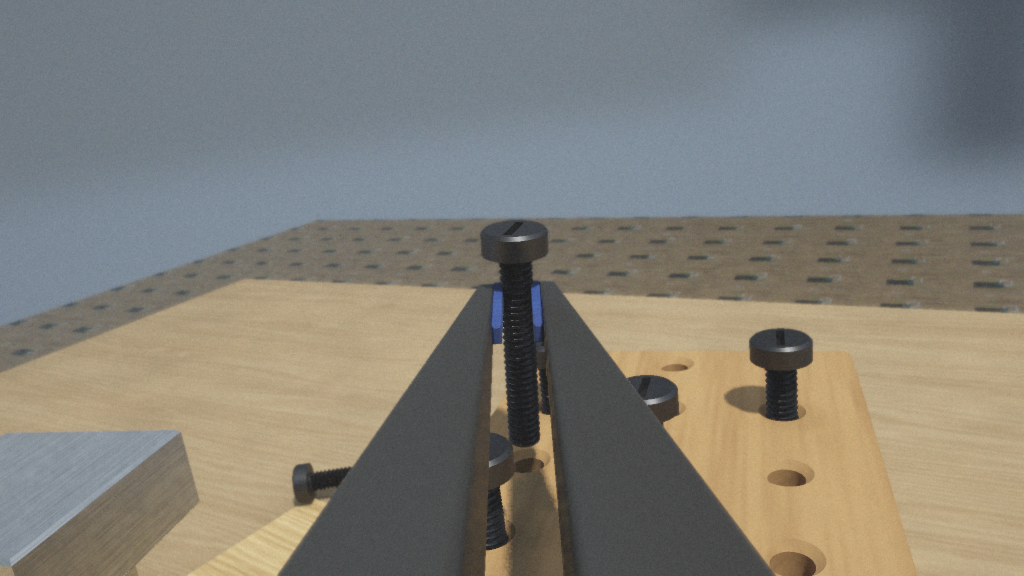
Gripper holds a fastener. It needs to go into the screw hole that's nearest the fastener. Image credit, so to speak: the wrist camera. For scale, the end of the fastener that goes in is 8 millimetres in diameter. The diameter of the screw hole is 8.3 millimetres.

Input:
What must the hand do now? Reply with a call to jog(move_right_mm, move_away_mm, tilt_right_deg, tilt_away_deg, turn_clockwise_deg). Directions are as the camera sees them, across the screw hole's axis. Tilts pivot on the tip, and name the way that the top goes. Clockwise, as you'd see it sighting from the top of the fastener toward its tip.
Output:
jog(-0.1, -1.0, -4, 4, 0)
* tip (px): (524, 439)
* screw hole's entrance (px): (527, 460)
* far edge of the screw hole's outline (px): (525, 452)
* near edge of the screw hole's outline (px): (528, 468)
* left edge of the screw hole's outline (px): (510, 462)
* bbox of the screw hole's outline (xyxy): [510, 451, 543, 469]
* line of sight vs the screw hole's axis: 61°
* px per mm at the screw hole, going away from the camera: 2.0
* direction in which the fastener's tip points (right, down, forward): [0.05, 0.94, 0.35]
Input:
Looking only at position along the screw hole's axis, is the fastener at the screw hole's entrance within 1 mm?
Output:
no
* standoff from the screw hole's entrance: 5.2 mm
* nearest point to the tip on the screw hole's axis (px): (524, 441)
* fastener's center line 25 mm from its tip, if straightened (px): (512, 345)
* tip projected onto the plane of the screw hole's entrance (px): (527, 458)
